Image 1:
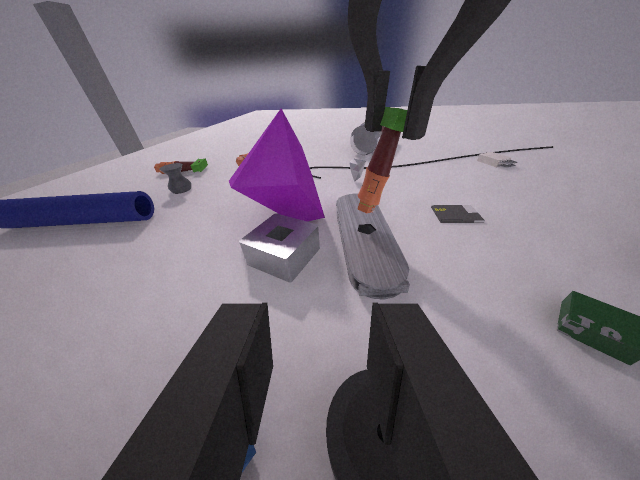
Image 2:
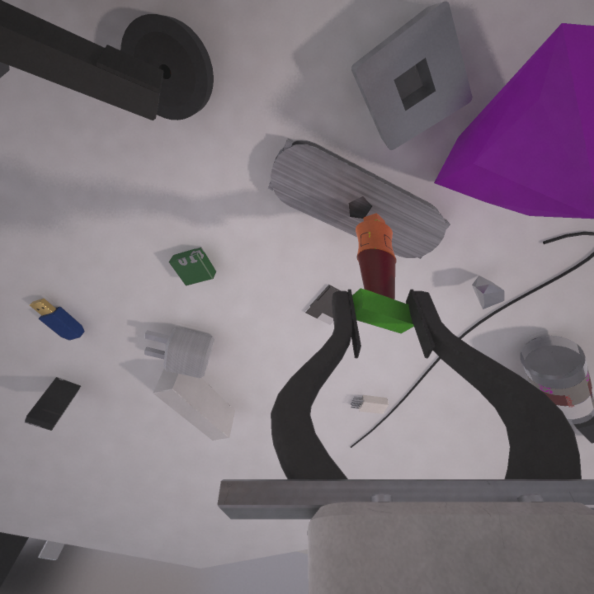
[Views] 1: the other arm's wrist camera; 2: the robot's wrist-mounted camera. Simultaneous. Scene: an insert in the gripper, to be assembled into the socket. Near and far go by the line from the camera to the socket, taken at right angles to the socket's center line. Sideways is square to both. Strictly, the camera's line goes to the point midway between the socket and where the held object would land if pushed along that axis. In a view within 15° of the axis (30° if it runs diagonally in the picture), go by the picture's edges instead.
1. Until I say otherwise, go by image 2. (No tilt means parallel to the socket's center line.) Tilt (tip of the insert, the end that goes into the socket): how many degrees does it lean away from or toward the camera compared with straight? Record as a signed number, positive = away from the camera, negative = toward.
-14°

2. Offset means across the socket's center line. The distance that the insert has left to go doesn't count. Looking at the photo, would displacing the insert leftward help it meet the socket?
Yes

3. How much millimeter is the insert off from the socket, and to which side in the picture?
5 mm to the right

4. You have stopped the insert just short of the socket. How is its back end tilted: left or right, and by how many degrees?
Left, 8°

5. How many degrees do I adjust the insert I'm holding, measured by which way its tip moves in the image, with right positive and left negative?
-8°

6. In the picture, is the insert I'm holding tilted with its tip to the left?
No

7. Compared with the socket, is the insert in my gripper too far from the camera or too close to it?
It's too far from the camera.
